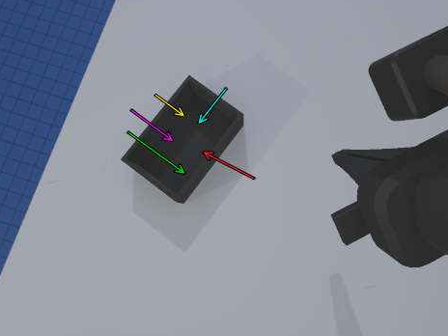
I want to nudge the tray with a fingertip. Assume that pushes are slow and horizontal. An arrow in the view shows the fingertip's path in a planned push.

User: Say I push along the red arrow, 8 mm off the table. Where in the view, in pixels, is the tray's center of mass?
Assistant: [187, 142]

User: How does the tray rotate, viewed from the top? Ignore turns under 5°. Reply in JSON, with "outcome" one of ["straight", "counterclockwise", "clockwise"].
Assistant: {"outcome": "straight"}
